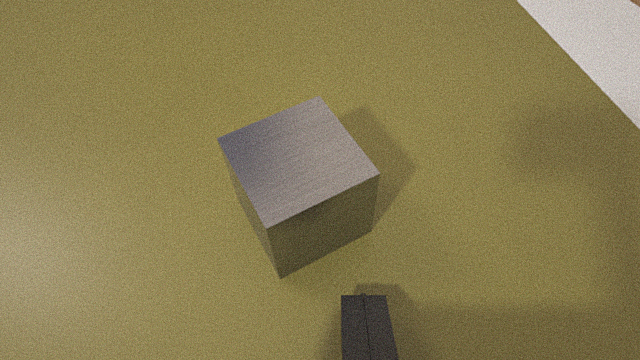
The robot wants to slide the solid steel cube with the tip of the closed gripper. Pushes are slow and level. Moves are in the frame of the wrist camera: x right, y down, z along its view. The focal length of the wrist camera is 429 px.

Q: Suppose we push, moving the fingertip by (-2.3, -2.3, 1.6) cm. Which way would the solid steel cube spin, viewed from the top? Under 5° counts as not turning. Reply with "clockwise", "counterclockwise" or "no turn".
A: clockwise
